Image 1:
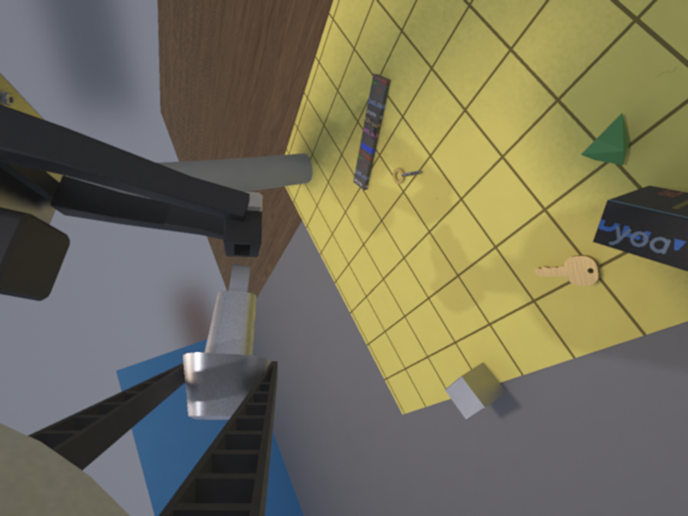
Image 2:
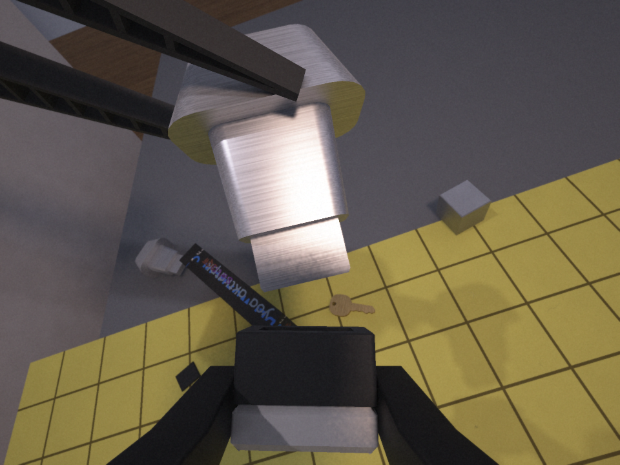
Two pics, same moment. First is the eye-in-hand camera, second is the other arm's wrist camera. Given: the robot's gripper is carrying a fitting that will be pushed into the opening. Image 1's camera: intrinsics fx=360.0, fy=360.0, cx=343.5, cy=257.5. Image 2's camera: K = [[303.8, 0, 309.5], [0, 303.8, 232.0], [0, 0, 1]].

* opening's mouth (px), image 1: (242, 250)
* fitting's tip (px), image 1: (241, 274)
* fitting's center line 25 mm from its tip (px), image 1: (233, 327)
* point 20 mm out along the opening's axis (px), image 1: (240, 292)
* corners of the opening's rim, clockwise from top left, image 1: (233, 244), (251, 244), (249, 255), (234, 255)
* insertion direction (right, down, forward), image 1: [-0.03, -0.98, 0.21]
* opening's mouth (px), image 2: (306, 328)
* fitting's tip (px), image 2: (306, 281)
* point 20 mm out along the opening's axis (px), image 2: (307, 248)
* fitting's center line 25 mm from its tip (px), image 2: (285, 187)
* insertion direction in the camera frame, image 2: [-0.01, 0.98, -0.21]
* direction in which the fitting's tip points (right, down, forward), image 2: [0.23, 0.97, -0.11]
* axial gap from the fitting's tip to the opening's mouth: 11.5 mm
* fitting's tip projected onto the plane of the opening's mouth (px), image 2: (306, 329)
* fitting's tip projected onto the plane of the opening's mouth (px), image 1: (242, 250)

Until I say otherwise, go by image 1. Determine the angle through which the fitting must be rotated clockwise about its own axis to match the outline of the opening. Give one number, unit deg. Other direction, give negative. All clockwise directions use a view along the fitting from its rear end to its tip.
1

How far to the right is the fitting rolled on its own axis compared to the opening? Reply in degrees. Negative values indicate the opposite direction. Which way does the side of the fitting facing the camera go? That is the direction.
-1

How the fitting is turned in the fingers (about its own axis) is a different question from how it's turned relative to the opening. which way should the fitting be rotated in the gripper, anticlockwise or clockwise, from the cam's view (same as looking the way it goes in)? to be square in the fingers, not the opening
anticlockwise

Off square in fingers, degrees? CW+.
+15°

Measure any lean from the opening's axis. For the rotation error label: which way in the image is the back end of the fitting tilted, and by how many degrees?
Left, 6°

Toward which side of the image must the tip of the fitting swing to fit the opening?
Left

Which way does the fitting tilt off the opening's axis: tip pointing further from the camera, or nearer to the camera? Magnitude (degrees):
13 deg further

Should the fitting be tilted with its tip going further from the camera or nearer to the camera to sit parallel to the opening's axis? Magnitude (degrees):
13 deg nearer
